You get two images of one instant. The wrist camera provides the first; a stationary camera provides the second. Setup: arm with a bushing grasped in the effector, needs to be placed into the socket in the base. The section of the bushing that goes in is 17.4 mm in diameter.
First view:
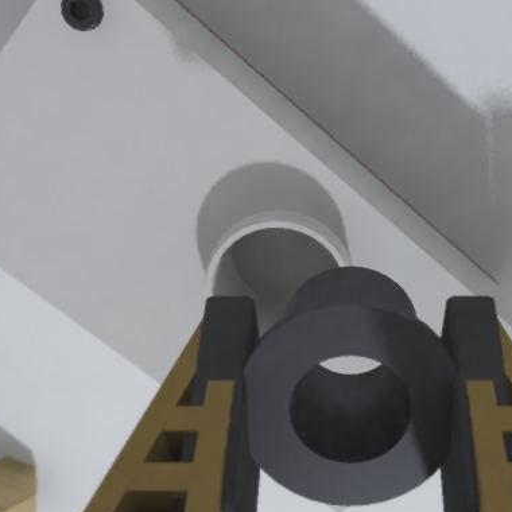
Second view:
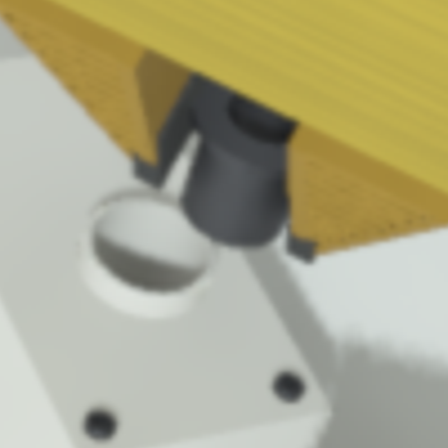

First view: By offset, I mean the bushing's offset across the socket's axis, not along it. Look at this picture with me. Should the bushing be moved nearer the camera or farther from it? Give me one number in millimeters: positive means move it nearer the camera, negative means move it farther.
-1.9 mm

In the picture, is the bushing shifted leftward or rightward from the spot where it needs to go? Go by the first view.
It's shifted rightward.

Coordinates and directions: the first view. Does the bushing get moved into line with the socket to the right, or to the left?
left
